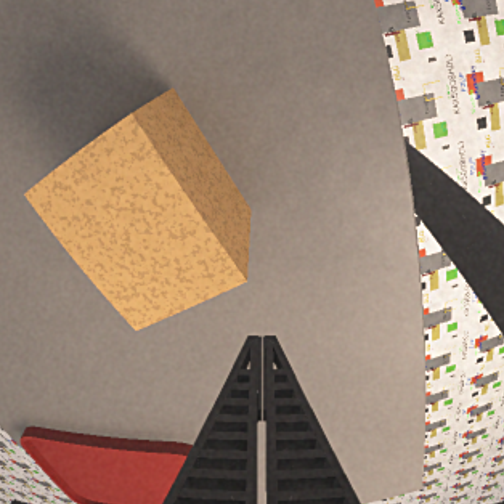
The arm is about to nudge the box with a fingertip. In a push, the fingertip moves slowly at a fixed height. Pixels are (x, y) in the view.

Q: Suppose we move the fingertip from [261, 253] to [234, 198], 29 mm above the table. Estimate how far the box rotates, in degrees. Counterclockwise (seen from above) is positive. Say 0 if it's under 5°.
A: 19

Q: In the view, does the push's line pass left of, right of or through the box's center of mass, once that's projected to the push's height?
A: Right of it

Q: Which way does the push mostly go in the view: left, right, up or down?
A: up
